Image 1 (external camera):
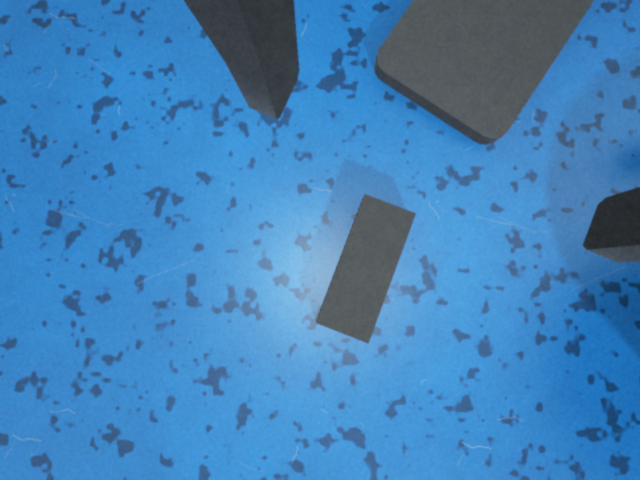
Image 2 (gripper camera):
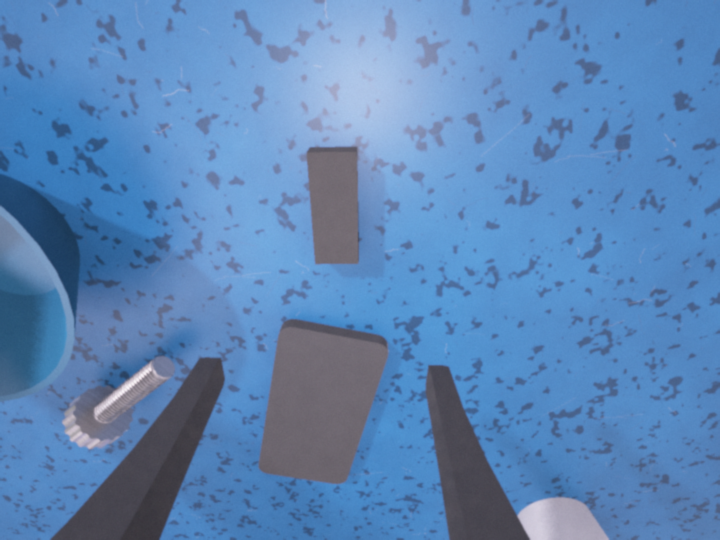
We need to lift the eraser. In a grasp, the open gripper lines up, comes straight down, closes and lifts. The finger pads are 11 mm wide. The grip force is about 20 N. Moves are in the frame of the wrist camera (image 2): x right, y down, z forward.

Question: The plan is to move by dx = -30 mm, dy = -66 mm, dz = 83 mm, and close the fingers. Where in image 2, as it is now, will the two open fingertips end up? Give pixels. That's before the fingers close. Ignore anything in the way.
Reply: [222, 202] and [342, 206]

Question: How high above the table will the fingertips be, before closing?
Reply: 6 mm

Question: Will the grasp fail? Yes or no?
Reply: Yes
